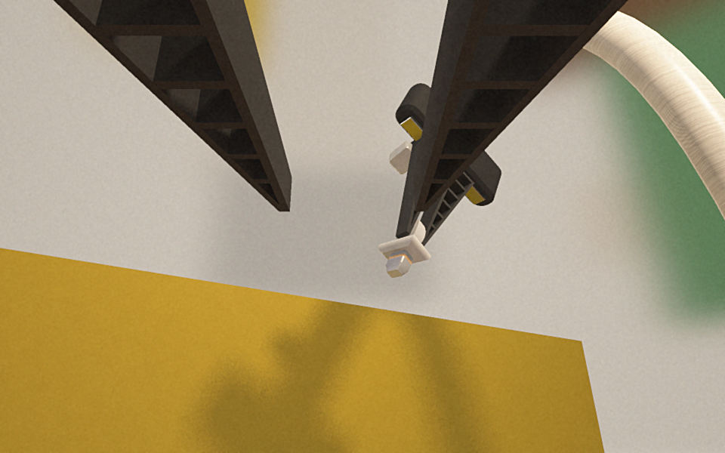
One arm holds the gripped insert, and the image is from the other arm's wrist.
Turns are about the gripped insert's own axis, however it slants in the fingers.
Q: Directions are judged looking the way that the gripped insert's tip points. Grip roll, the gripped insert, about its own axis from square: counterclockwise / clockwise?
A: counterclockwise
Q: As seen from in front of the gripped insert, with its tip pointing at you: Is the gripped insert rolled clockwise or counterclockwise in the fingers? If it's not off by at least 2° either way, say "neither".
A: clockwise
